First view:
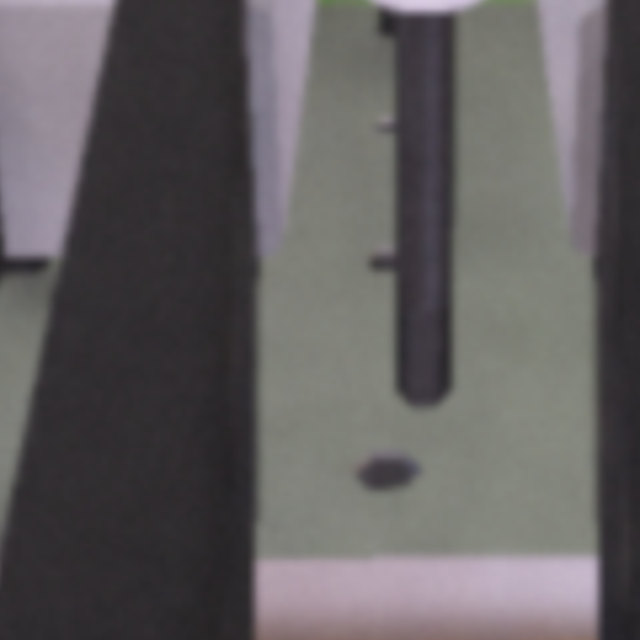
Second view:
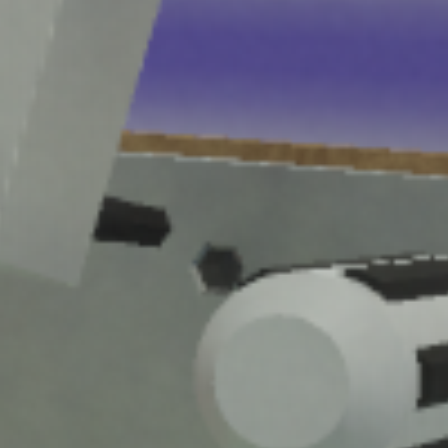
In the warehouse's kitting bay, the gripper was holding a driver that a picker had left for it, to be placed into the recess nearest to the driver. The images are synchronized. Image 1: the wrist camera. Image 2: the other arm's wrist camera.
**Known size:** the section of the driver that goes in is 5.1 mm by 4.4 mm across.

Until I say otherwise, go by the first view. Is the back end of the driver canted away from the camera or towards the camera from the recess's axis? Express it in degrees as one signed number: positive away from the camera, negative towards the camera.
-7

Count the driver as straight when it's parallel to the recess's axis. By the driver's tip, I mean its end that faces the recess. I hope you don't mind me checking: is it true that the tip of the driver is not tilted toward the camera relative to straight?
Yes

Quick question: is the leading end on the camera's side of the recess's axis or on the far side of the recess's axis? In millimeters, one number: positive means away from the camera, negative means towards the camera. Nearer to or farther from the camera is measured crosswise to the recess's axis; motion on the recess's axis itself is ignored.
-5

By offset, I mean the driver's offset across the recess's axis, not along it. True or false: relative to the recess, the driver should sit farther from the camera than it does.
True
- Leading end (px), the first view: [423, 392]
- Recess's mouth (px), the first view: [386, 469]
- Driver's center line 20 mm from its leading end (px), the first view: [424, 189]
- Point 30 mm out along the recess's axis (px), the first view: [383, 159]
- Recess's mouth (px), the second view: [217, 269]
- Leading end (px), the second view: [152, 227]
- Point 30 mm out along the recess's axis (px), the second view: [89, 281]
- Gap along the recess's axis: 11 mm
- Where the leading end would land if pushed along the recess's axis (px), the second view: [195, 224]
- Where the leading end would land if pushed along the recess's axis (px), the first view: [423, 502]

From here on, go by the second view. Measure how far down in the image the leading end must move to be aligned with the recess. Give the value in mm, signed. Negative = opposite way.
5

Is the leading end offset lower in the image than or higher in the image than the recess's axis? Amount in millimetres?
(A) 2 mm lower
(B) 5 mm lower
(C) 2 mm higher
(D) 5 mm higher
D
